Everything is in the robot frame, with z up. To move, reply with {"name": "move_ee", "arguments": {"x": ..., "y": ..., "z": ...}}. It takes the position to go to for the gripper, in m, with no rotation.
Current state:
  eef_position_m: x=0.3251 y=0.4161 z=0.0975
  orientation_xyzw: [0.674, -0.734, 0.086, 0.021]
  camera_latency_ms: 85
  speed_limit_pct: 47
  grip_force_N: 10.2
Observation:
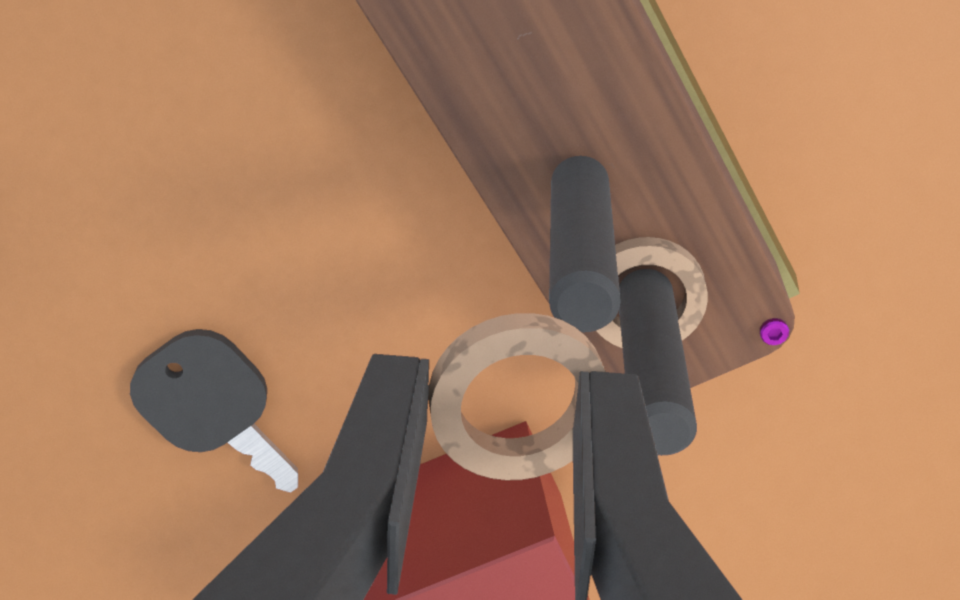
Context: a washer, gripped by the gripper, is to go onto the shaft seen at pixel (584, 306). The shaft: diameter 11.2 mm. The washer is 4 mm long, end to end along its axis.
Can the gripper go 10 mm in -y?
{"name": "move_ee", "arguments": {"x": 0.3251, "y": 0.4061, "z": 0.0975}}
